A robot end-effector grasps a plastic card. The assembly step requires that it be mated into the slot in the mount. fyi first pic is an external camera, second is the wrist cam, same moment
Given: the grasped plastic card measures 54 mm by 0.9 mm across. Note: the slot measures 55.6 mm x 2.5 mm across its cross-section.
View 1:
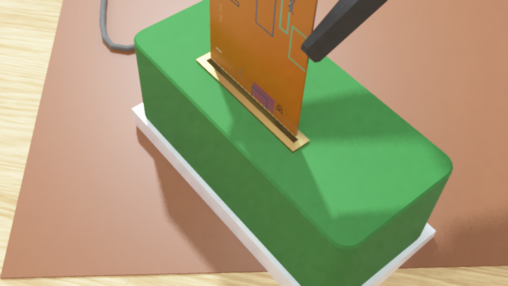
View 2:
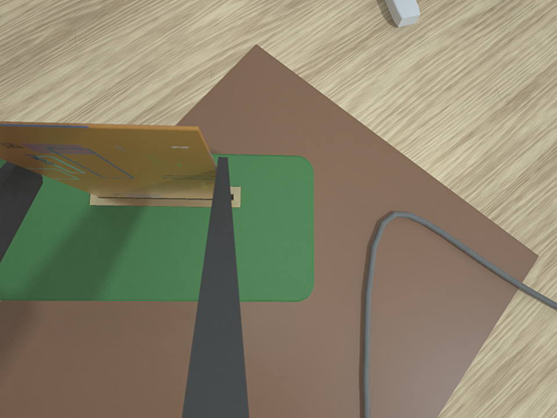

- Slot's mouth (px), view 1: [250, 97]
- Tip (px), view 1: [251, 94]
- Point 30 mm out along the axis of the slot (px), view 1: [253, 43]
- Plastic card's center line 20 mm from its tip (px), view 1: [253, 59]
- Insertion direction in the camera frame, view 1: [-0.04, 0.61, 0.79]
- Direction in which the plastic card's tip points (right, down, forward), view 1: [-0.04, 0.61, 0.79]
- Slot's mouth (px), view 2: [166, 195]
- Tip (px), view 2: [165, 197]
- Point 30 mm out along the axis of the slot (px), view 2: [144, 181]
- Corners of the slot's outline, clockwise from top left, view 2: [98, 191], [233, 194], [233, 199], [97, 197]
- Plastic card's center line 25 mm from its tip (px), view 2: [147, 185]
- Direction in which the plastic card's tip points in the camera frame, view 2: [-0.05, 0.13, 0.99]
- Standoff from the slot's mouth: 1 mm
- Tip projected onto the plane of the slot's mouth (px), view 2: [166, 197]
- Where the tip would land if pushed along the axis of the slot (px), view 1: [251, 97]
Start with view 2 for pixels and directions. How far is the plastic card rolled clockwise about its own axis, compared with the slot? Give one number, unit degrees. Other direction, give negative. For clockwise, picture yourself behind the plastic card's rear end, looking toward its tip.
0.0
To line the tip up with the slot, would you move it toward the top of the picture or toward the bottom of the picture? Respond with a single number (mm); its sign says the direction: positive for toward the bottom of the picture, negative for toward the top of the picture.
-1
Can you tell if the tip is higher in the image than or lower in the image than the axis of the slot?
Lower
